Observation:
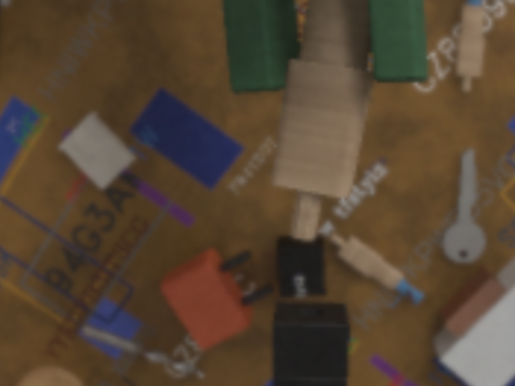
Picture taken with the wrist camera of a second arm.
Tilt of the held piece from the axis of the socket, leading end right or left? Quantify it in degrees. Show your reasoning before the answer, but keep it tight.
Leading end at (302, 237)
30 mm back along its center line: (338, 30)
If it were straight, that would be at (305, 27)
The difference has a component of 33.3 px right
At about 7.44 px/mm, that's 33.3 / 7.44 = 4.5 mm
Its back end leans asin(4.5 / 30) = 9° that way, so its leading end points left
Answer: left, 9°
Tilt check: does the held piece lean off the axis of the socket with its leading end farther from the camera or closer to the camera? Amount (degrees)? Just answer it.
0°
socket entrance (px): (311, 312)
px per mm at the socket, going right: 6.8
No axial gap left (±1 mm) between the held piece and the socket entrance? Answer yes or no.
no
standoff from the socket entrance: 11.4 mm
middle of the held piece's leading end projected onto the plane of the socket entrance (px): (301, 312)
